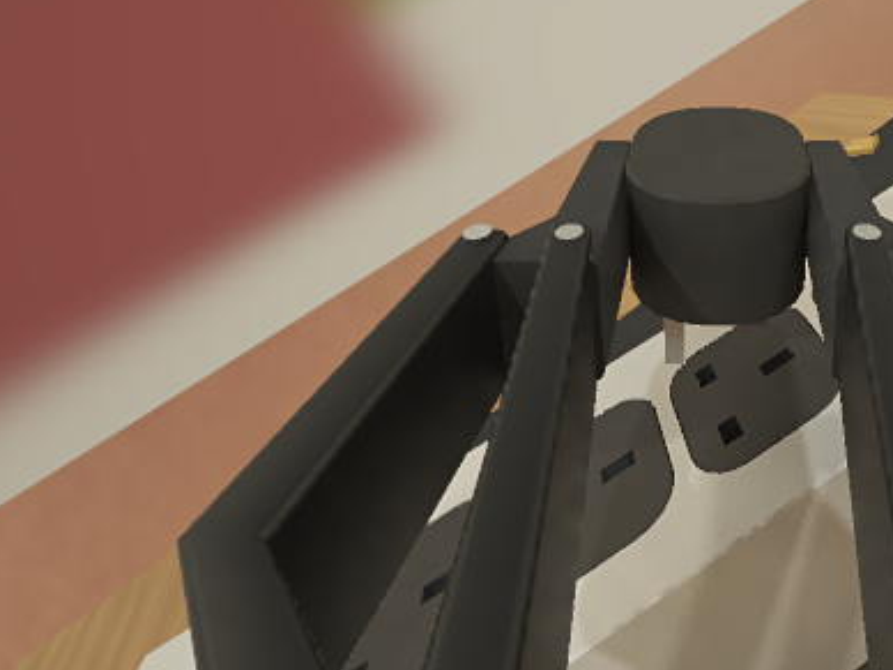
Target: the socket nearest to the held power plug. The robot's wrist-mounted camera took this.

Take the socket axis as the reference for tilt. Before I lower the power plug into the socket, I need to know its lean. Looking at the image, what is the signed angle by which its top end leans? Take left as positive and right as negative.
-23.3°
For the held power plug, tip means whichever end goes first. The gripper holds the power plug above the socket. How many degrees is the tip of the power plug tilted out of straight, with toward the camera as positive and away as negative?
-11.9°
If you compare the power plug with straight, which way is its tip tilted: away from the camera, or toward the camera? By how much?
Away from the camera, 11.9 degrees
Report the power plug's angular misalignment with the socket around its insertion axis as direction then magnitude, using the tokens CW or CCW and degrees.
CW 18.1
